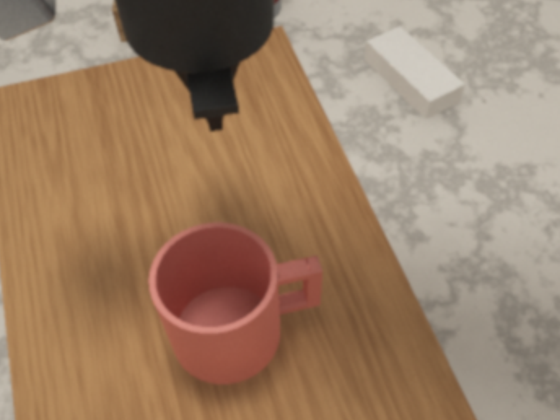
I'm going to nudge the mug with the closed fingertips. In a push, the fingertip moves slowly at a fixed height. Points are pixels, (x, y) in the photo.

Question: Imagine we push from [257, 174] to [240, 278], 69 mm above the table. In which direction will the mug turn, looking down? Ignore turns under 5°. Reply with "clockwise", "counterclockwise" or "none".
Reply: clockwise

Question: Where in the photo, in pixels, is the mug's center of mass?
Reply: [230, 308]

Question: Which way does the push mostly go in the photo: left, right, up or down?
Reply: down
